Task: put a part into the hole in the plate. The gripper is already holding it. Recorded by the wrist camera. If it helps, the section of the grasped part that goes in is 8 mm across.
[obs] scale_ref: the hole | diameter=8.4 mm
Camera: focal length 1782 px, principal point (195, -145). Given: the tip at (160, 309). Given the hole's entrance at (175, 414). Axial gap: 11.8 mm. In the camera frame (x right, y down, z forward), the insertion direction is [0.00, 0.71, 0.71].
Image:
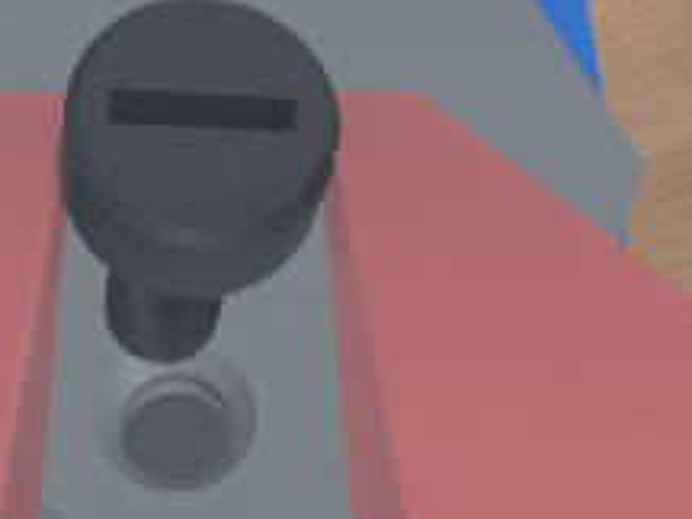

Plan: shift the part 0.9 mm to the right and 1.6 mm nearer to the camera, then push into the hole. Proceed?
No. Tilt the part's rear end 5 degrees to the left and 10 degrees further from the camera, pivoting on its tip. Then make that move, and slide it straight in.

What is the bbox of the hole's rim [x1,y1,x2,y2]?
[118, 362, 233, 469]

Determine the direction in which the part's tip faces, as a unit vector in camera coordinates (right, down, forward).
[-0.09, 0.56, 0.82]

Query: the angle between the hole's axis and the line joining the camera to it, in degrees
27

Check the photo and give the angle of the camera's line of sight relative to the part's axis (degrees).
21

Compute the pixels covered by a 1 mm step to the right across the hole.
13.9

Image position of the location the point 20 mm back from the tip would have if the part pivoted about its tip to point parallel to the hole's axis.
(156, 134)

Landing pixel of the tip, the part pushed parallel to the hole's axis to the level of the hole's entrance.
(163, 394)

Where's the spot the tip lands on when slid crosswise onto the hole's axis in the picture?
(174, 329)
